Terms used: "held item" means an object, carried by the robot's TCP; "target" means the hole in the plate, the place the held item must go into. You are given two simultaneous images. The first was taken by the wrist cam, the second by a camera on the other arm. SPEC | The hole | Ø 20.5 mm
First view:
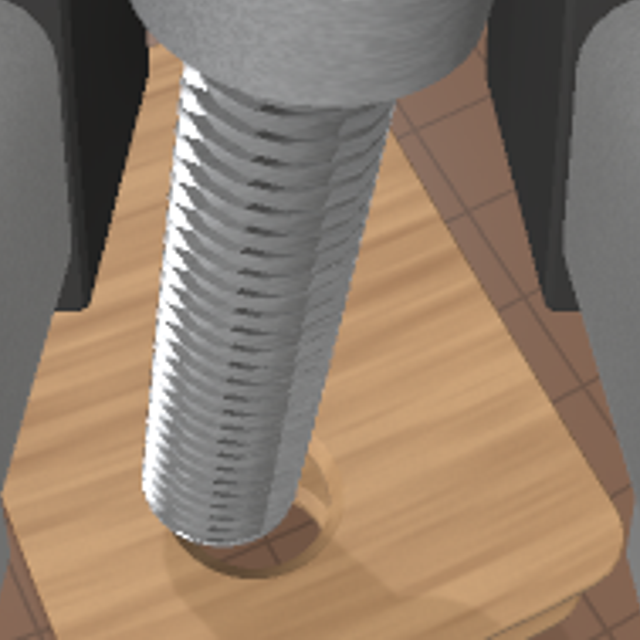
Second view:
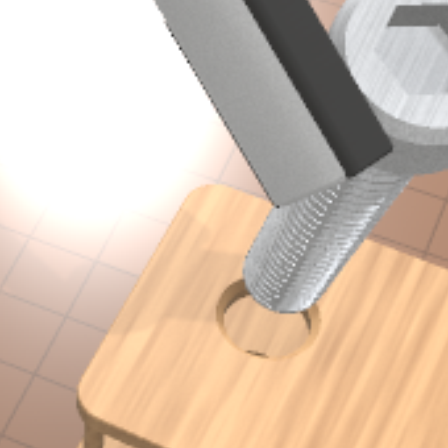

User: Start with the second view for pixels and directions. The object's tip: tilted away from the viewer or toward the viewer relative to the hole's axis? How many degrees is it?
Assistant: away, 14°
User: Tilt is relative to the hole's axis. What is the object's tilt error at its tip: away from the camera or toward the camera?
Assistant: The tip is off by 14° away from the camera.
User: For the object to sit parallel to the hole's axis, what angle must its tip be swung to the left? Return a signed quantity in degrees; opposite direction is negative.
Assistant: -7
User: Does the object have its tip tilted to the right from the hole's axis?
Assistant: no
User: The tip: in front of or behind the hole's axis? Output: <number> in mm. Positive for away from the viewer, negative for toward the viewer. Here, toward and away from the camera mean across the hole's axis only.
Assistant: 4.2
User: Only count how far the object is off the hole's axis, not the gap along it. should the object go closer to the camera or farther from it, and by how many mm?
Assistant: closer to the camera, 4.2 mm
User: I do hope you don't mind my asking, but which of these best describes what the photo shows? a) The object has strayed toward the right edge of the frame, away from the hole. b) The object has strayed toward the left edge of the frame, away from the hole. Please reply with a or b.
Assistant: a
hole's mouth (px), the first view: [253, 495]
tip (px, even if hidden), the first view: [217, 484]
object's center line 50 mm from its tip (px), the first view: [258, 258]
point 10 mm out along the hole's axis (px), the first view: [250, 477]
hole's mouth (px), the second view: [268, 316]
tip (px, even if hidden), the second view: [284, 274]
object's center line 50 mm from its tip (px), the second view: [342, 185]
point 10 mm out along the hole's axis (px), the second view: [274, 292]
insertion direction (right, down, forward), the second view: [0.04, 0.51, 0.86]
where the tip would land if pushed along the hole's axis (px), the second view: [276, 303]
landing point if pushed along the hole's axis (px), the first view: [223, 505]
